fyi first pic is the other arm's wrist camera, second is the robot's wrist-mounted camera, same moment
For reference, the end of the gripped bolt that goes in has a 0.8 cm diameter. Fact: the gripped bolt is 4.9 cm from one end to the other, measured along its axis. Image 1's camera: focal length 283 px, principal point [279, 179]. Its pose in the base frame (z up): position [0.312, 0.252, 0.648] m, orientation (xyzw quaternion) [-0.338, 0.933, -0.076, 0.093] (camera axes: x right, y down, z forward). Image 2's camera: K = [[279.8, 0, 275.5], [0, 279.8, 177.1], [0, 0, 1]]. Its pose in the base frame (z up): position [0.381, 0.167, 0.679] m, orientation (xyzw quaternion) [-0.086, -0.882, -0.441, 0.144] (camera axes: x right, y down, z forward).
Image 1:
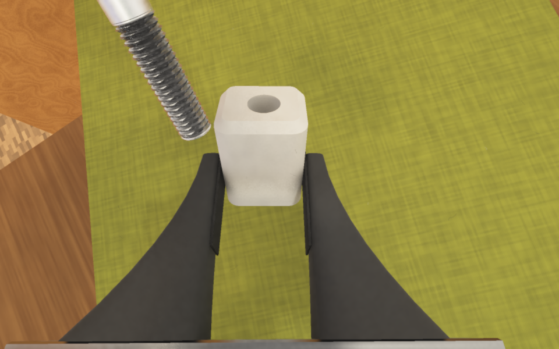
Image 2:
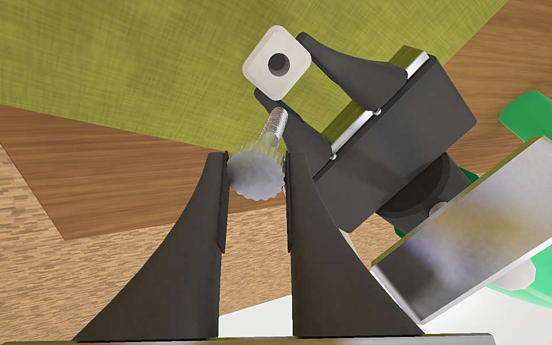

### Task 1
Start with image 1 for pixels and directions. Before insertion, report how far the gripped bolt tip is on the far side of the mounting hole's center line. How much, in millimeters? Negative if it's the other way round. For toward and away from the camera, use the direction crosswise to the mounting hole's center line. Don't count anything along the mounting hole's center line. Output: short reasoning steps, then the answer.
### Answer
Leading end at [196, 131], mounting hole at [263, 103]
Gap along the axis ≈ 1.1 mm
Pushed straight in, it lands at [197, 134]
Its miss has a component of 24.2 px toward the camera
Scale that way ≈ 2.24 px/mm
Offset = 24.2 / 2.24 = 10.8 mm
So: -10.8

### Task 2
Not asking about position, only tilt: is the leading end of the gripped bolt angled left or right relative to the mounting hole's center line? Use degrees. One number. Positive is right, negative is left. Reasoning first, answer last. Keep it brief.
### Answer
Leading end at [196, 131]
20 mm back along its center line: [149, 47]
If it were straight, that would be at [174, 45]
The difference has a component of 26.8 px left
At about 5.47 px/mm, that's 26.8 / 5.47 = 4.9 mm
Its back end leans asin(4.9 / 20) = 14° that way, so its leading end points right
So: +14

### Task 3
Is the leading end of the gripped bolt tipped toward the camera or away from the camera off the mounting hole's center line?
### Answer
toward
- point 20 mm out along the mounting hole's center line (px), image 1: [261, 25]
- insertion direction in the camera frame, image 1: [-0.01, 0.68, 0.73]
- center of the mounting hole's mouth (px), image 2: [279, 65]
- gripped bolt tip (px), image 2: [279, 115]
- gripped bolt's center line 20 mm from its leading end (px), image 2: [271, 135]
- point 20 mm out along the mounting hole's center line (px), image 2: [281, 68]
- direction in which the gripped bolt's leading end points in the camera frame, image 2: [0.17, -0.57, 0.80]
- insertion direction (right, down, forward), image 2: [-0.03, -0.43, 0.90]
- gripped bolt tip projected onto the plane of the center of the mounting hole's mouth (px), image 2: [279, 114]

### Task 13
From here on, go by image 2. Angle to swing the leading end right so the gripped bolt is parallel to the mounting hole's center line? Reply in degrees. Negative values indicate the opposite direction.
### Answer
-12
